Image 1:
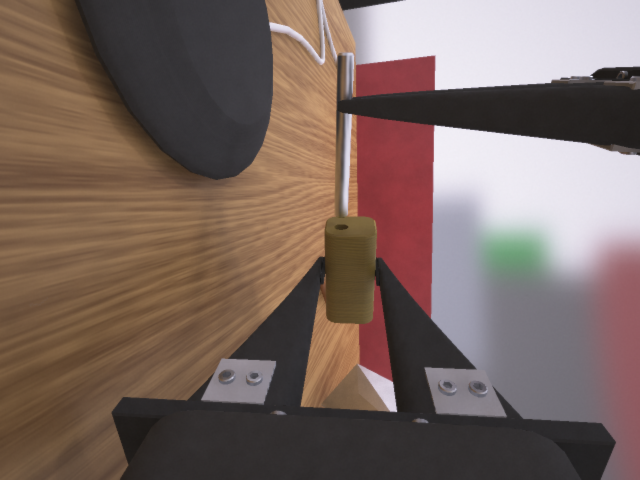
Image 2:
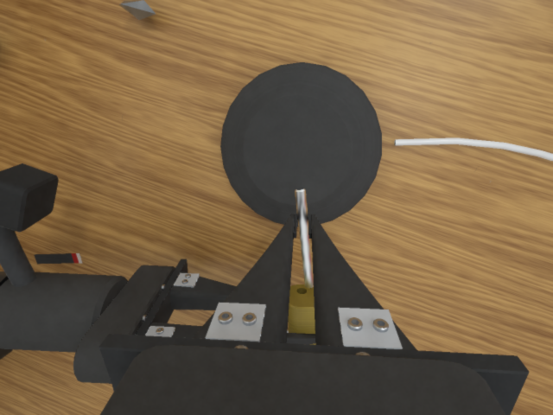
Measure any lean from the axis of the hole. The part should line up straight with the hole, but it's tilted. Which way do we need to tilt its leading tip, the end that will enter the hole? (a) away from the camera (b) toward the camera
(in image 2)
b

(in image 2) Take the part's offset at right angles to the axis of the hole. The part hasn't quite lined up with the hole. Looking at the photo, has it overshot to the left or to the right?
It has overshot to the right.

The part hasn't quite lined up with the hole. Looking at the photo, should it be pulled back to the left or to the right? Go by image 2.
It should be pulled back to the left.

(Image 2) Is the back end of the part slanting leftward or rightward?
It slants leftward.

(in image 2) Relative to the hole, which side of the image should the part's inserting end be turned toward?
Left
